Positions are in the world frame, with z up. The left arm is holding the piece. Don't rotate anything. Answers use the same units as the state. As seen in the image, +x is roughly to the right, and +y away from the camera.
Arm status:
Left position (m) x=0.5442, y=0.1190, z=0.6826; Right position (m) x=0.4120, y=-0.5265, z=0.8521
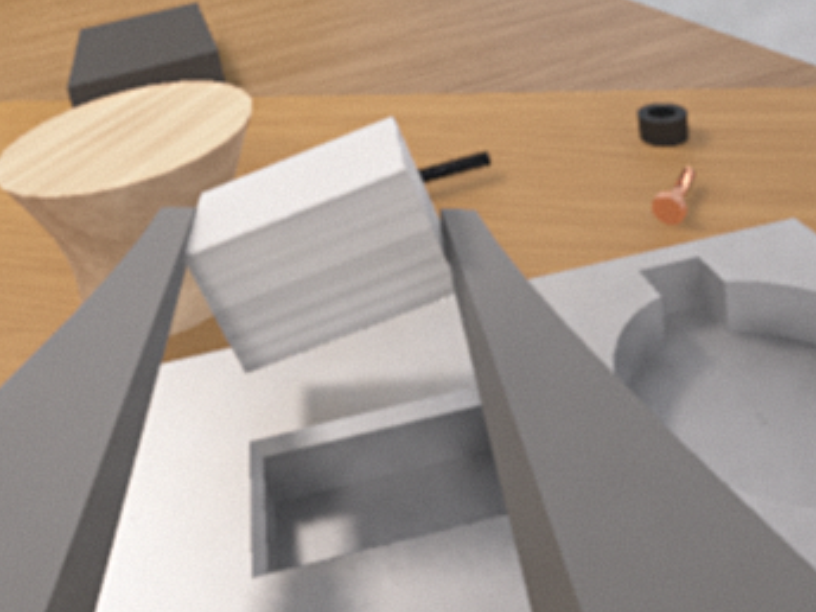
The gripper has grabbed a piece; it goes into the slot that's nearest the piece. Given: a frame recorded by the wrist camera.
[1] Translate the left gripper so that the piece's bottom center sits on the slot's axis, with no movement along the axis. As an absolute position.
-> x=0.5440, y=0.0995, z=0.6826
